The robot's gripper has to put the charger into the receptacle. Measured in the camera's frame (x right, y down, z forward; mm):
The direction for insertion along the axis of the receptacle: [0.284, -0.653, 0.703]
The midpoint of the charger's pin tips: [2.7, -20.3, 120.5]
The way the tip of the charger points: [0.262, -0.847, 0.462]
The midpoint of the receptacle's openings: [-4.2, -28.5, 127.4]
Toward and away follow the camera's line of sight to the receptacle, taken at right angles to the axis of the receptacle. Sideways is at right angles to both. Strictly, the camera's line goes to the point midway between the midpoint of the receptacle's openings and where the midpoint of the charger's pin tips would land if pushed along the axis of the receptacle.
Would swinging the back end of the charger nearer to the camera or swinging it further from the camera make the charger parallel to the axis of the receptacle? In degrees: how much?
Nearer, 16°
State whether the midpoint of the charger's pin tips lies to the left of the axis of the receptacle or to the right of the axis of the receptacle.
Right
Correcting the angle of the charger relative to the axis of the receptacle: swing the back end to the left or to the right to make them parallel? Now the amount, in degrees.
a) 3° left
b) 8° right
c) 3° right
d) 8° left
d
